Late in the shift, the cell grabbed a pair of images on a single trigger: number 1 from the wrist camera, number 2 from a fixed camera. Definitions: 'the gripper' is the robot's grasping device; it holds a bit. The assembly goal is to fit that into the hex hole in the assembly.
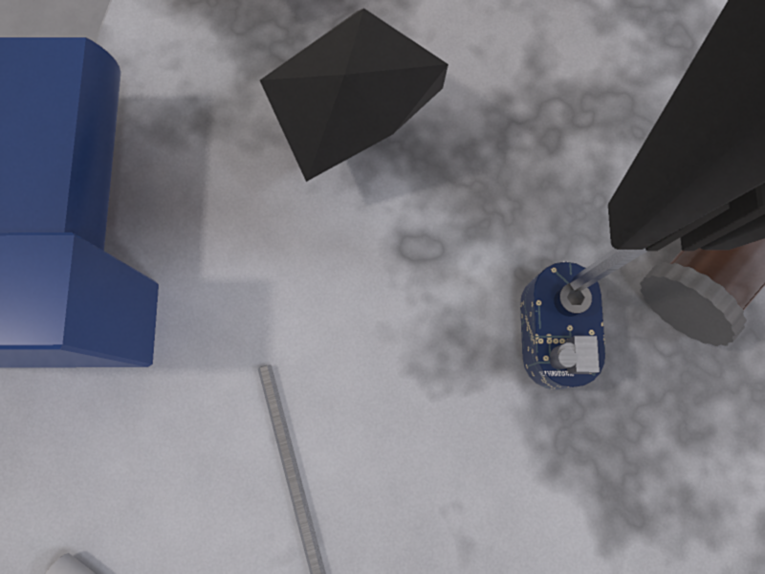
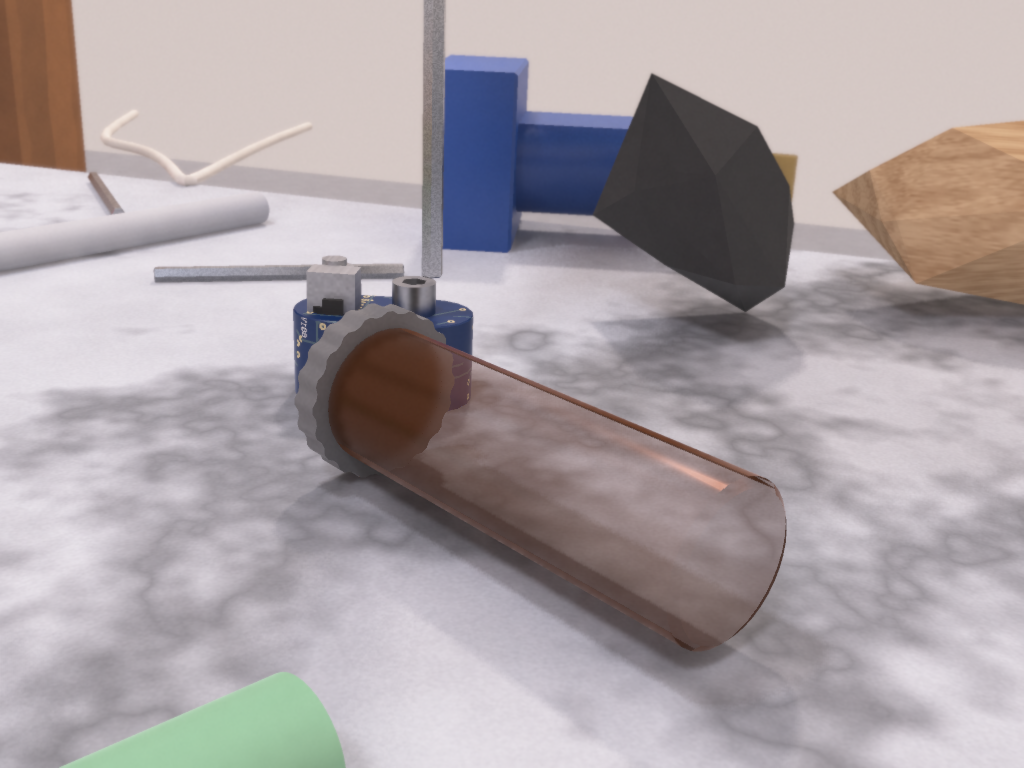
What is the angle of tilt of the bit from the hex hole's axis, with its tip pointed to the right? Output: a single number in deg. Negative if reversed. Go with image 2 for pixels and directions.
0

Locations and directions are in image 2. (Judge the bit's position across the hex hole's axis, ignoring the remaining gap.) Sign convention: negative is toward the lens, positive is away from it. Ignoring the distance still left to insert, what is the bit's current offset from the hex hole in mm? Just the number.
-0.8

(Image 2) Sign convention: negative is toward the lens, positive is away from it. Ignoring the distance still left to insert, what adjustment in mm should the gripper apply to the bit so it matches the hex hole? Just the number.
0.8
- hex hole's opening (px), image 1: (576, 297)
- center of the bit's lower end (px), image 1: (577, 283)
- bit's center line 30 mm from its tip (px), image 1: (619, 256)
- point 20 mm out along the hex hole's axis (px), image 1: (601, 281)
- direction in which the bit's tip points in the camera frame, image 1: [0.00, 0.20, 0.98]
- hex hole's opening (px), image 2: (414, 281)
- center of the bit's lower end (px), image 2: (432, 276)
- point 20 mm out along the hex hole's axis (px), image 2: (415, 180)
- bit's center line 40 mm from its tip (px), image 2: (434, 64)
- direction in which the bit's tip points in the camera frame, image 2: [-0.03, 0.94, 0.34]
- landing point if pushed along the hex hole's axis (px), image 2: (431, 283)
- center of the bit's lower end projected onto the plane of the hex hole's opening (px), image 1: (576, 284)
